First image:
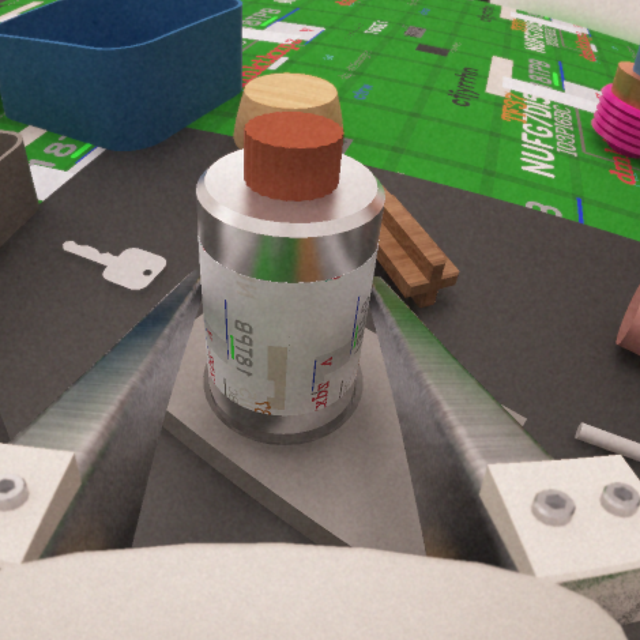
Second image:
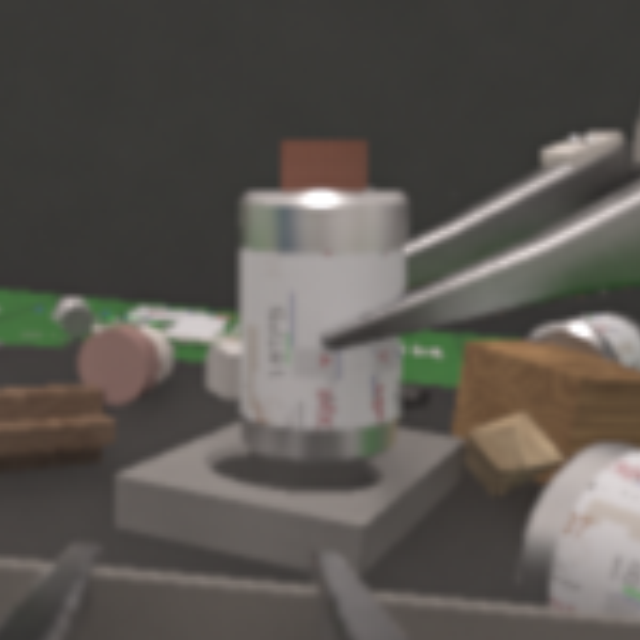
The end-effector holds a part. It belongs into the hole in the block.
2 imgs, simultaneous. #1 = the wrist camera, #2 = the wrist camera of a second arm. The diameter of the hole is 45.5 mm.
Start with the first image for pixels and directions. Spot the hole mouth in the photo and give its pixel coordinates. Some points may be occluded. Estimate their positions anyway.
(283, 376)
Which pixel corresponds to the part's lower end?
(281, 380)
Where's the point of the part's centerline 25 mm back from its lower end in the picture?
(284, 316)
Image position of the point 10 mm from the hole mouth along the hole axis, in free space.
(283, 355)
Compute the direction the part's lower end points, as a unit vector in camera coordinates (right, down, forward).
[-0.06, 0.79, 0.61]
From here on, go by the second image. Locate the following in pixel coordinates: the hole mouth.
(293, 467)
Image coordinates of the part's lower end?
(318, 445)
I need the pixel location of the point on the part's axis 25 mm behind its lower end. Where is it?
(320, 353)
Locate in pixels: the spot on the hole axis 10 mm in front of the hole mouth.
(297, 431)
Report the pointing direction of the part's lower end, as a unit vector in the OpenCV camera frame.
[0.00, 0.93, 0.37]
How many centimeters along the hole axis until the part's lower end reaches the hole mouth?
0.6 cm
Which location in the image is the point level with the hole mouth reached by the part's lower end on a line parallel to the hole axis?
(316, 467)
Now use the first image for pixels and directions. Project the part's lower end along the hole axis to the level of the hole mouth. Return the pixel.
(281, 393)
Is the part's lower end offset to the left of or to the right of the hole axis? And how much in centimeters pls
0.0 cm
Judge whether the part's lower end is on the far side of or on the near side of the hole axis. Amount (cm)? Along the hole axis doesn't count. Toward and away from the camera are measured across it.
0.6 cm to the near side
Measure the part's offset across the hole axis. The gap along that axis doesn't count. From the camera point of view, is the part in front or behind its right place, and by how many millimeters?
In front, 6 mm
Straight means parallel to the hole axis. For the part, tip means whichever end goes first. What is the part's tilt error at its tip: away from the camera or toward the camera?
The tip is off by 4.9° toward the camera.
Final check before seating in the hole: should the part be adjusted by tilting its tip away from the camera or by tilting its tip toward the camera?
It should be adjusted by tilting its tip 4.9° away from the camera.
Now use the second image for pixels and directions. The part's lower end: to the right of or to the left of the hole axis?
right
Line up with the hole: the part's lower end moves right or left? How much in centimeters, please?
0.6 cm left
